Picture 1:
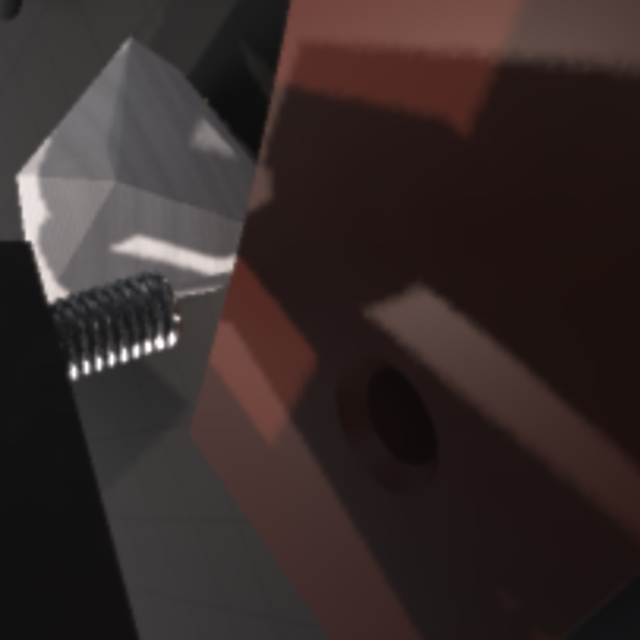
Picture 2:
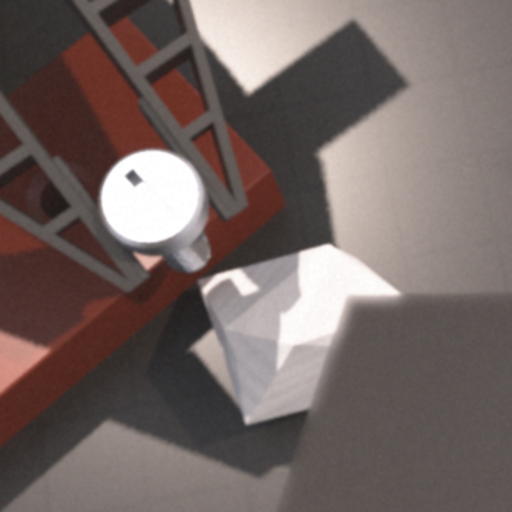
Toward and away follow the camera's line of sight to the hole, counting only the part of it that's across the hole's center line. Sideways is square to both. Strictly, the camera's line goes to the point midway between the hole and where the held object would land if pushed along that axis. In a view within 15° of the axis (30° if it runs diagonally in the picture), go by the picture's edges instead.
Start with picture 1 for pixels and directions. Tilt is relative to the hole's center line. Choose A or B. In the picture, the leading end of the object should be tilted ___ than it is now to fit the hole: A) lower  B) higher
B
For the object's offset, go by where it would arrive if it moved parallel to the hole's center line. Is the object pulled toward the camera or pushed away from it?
pushed
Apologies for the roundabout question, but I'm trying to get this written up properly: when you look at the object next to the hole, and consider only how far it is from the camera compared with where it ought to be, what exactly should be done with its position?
Move it closer to the camera
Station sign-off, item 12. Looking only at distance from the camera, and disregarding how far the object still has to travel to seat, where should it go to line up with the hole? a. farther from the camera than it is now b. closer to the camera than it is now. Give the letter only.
b
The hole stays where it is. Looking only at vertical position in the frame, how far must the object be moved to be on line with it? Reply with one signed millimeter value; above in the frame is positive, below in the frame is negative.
-17.9 mm
